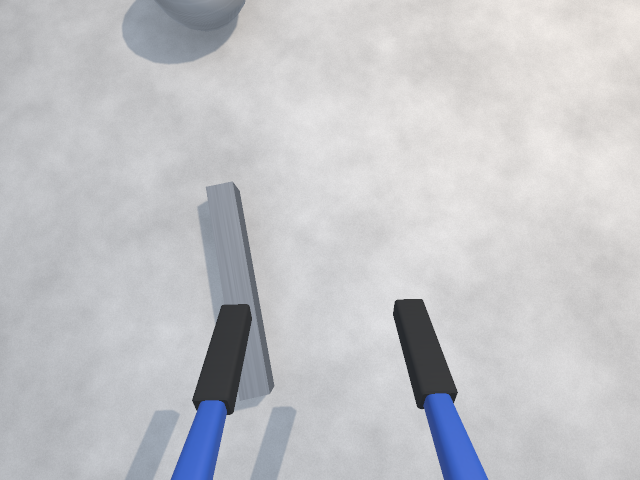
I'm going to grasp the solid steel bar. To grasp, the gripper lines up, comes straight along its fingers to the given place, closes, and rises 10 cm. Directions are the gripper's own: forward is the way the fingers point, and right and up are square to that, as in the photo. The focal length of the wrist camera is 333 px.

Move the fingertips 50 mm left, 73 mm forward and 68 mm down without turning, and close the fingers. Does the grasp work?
Yes

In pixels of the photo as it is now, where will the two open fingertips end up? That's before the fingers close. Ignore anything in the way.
[207, 303] and [286, 301]
